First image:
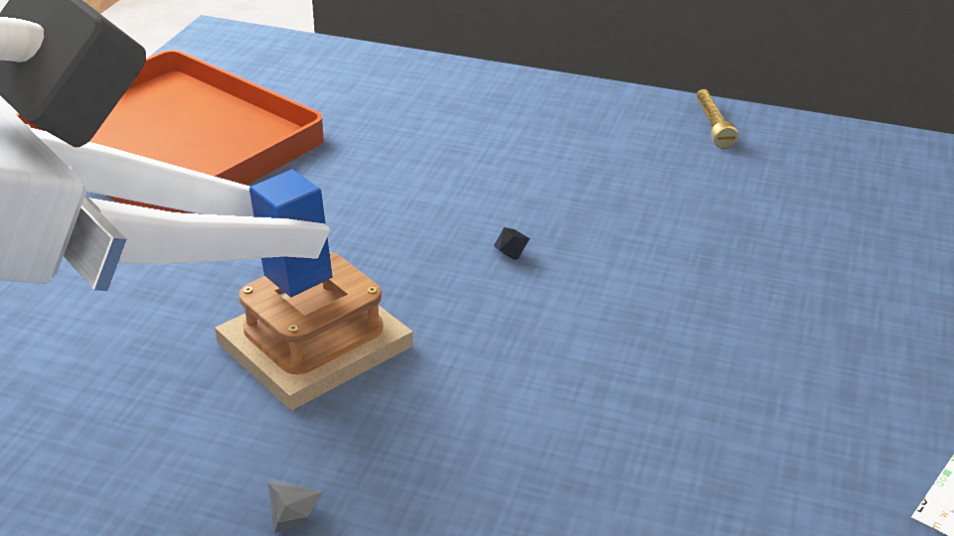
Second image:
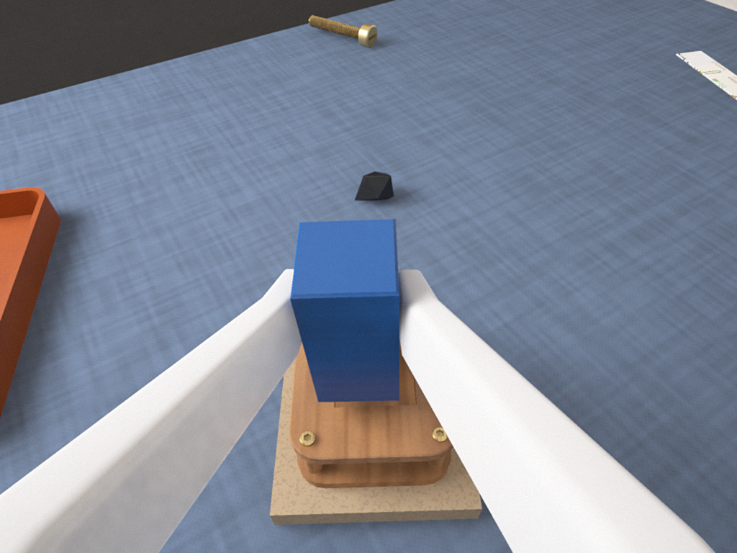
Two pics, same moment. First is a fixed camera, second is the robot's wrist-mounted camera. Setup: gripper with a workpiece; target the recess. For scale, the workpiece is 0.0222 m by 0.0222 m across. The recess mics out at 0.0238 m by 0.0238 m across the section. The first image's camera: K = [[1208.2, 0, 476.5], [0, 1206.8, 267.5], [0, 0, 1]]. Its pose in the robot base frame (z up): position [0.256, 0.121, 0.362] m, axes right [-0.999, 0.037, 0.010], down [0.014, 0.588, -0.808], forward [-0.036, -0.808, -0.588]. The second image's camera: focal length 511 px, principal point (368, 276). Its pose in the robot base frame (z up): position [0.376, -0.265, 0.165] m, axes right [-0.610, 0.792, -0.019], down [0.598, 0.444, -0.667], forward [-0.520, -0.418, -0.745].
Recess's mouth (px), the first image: (311, 292)
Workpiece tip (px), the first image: (298, 277)
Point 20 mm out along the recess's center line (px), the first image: (308, 256)
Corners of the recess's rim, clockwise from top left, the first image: (274, 290), (317, 270), (348, 294), (304, 315)
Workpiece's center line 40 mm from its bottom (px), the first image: (287, 203)
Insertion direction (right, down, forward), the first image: [-0.01, 0.81, 0.59]
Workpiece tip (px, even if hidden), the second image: (359, 366)
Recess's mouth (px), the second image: (374, 370)
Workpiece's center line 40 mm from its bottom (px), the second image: (348, 278)
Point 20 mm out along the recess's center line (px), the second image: (373, 331)
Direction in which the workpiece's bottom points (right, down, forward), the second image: [0.05, 0.64, 0.77]
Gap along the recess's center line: 7.5 mm
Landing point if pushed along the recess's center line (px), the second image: (360, 380)
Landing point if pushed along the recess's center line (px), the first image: (299, 290)
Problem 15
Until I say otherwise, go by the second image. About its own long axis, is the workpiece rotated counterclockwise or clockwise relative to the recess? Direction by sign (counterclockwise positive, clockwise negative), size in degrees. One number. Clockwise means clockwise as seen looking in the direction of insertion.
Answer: -1
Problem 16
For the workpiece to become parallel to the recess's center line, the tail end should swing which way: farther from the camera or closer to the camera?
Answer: Farther
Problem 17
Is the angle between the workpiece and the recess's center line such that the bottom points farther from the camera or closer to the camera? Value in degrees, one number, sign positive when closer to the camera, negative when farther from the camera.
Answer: -2
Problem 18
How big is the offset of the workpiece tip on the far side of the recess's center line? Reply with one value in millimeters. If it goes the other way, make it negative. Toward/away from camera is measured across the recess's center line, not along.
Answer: -3.2
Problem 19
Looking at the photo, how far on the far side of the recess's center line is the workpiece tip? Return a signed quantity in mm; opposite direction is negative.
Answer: -3.2
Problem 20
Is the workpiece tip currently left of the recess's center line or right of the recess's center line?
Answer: Left
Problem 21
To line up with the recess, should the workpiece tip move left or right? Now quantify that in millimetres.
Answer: Right, 4.4 mm
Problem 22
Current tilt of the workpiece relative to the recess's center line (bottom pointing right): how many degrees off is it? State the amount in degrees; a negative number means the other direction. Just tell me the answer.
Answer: 2
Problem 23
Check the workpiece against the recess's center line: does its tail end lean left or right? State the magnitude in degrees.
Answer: Left, 2°
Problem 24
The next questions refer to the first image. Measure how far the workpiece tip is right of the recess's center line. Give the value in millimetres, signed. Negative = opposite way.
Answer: -5.0
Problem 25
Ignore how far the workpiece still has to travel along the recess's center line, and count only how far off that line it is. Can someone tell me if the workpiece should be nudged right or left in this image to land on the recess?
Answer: It should be nudged right.
